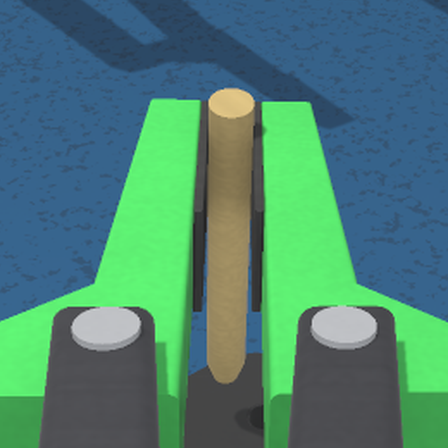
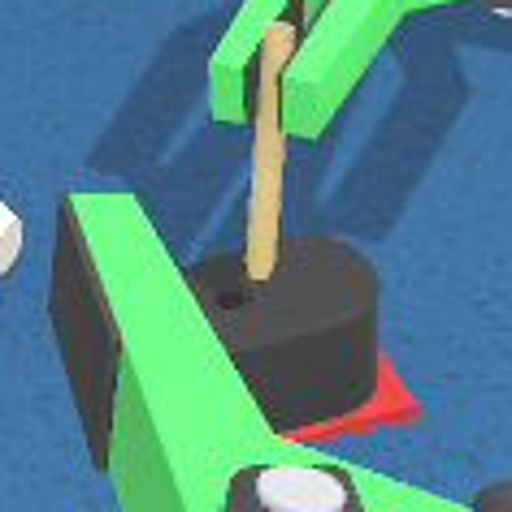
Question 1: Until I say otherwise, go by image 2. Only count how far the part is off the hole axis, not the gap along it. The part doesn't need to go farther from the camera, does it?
Yes, it does.
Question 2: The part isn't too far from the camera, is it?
No, it isn't.
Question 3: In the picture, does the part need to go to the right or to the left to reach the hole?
It needs to go to the left.
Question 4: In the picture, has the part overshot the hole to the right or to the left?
It has overshot to the right.
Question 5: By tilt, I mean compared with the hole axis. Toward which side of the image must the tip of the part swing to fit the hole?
Right
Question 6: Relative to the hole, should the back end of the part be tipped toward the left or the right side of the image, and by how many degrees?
Toward the left side, 7 degrees
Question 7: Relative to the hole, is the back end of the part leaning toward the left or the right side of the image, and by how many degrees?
Toward the right side, 7 degrees
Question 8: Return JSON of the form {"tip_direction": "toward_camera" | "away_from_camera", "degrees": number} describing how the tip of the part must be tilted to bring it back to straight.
{"tip_direction": "away_from_camera", "degrees": 13}
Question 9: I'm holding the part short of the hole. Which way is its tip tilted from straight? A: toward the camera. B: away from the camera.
A
